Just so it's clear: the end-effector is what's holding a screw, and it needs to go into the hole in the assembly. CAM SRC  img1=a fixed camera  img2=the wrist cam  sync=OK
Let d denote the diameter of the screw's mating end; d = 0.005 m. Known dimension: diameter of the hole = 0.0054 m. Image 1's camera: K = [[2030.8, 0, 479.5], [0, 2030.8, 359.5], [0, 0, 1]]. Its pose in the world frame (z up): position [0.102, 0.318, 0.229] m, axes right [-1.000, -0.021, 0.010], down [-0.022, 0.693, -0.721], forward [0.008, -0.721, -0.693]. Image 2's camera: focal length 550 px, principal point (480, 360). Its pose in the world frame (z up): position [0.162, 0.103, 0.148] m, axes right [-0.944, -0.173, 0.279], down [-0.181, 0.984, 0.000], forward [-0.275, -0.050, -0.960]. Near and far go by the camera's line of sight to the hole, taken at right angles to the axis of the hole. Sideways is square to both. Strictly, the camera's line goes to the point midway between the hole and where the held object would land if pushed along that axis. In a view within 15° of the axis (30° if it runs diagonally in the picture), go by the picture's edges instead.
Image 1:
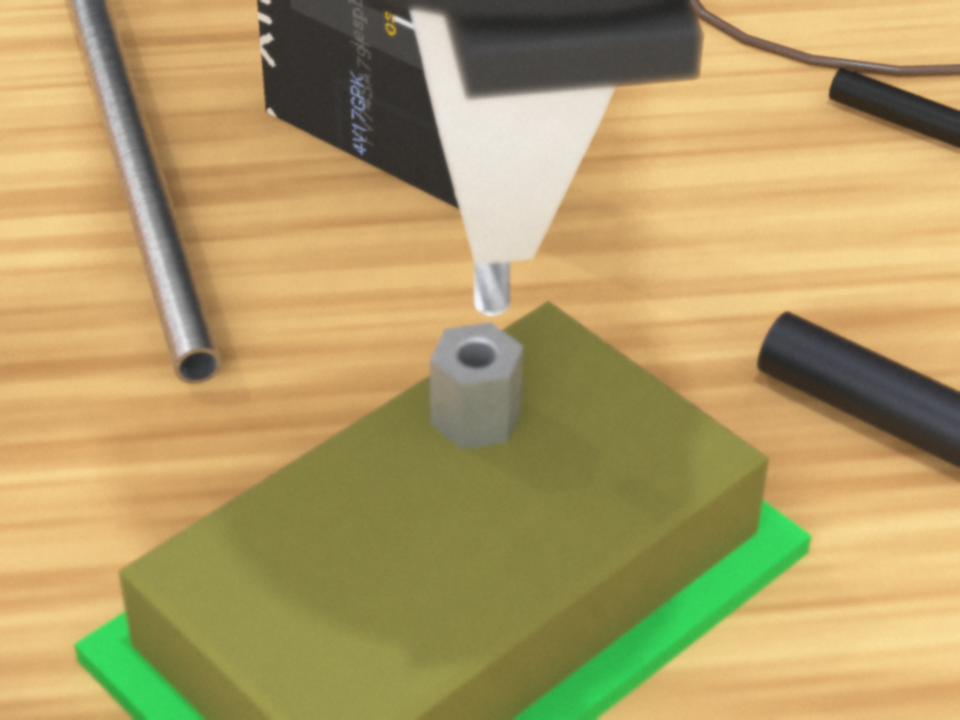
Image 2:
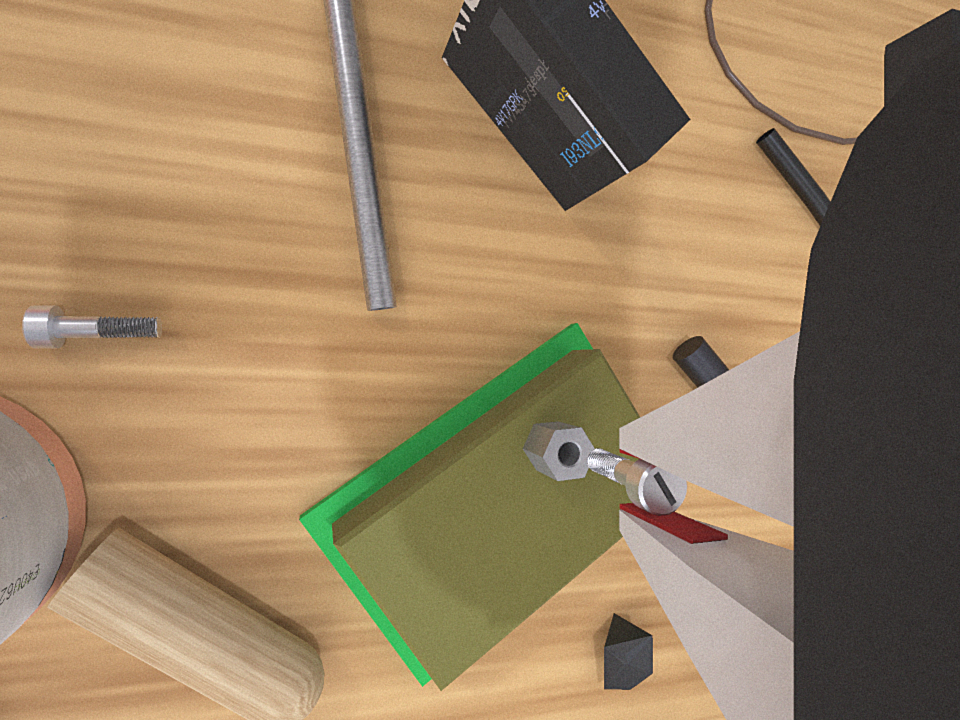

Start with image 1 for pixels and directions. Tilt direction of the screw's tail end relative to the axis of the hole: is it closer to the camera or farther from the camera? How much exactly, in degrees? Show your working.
If it were straight, the screw would be seen about 48° from end-on
It's seen about 46° from end-on
Its tail end leans 48 - 46 = 2° closer to the camera, so its tip points farther from the camera
So: closer, 2 deg
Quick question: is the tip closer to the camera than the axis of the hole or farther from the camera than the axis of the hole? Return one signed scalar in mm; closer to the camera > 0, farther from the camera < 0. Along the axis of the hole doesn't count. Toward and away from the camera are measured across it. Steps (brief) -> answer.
Image 1: tip at (492, 303), hole at (476, 352)
Image 2: tip at (596, 459), hole at (569, 454)
Let g be the gap along the axis, d the offset away from image 1's camera, and s the offset to the right in image 1
s ≈ 2.0 mm
In image 1 it looks 6.7 mm out along the axis: 0.72 g + 0.69 d = 6.7
In image 2 it looks -0.9 mm across the axis (down is positive): -0.98 d - 0.2 s = -0.9
Solving: g = 8.8 mm, d = 0.5 mm
So: -0.5
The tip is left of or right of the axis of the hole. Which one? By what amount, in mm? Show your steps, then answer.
Tip at (492, 303), hole at (476, 352)
Gap along the axis ≈ 8.8 mm
Pushed straight in, it lands at (491, 350)
Its miss has a component of 14.7 px right
Scale that way ≈ 7.18 px/mm
Offset = 14.7 / 7.18 = 2.0 mm
So: right, 2.0 mm
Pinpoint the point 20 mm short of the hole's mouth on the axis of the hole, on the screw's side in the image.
(478, 243)
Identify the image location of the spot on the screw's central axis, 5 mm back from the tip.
(492, 277)
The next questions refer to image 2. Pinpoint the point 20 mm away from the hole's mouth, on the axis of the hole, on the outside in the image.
(615, 471)
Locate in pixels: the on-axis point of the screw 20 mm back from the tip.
(648, 482)
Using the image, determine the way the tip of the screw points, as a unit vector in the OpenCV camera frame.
[-0.26, -0.02, 0.97]
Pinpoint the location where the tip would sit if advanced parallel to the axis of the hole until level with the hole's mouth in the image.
(578, 452)
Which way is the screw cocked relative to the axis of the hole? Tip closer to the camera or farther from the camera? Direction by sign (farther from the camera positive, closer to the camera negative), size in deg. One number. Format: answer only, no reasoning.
+1
